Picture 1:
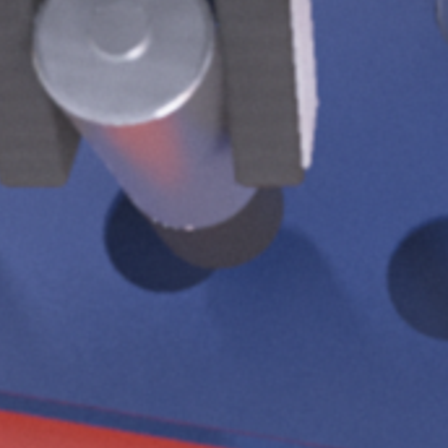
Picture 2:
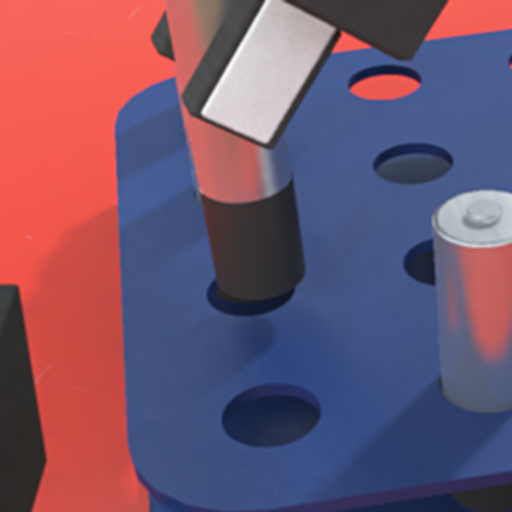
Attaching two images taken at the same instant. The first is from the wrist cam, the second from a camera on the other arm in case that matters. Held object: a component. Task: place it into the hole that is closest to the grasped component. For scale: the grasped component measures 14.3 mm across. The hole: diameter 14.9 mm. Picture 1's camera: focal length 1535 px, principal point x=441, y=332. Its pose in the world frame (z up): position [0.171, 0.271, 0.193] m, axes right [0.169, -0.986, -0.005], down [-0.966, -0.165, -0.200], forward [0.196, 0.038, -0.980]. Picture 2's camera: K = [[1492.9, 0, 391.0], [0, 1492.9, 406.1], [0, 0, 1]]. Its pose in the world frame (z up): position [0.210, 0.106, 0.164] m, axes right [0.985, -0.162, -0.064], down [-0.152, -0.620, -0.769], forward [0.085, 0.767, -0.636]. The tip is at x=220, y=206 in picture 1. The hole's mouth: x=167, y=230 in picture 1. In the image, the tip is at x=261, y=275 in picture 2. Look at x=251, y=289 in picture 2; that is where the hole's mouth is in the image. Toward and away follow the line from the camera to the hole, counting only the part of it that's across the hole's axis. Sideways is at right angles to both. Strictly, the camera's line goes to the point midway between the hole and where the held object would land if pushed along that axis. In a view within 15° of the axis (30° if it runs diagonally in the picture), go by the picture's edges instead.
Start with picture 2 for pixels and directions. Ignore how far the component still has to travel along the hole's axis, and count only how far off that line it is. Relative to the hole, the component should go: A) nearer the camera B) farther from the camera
B
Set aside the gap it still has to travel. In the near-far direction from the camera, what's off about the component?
It's too near the camera.
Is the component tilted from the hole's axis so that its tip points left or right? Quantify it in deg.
1° right
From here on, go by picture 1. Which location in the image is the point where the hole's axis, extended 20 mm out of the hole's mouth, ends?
x=132, y=177
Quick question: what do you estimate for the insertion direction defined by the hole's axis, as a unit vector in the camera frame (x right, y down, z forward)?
[0.00, 0.20, 0.98]
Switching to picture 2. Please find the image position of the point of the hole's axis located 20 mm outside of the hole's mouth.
x=235, y=185
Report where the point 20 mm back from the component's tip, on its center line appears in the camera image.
x=243, y=165
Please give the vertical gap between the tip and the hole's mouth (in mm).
7
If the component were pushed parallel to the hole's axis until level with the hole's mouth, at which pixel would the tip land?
x=266, y=311
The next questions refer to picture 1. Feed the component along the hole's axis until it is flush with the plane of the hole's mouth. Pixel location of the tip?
x=229, y=223
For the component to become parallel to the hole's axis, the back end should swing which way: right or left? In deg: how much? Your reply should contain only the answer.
1° right
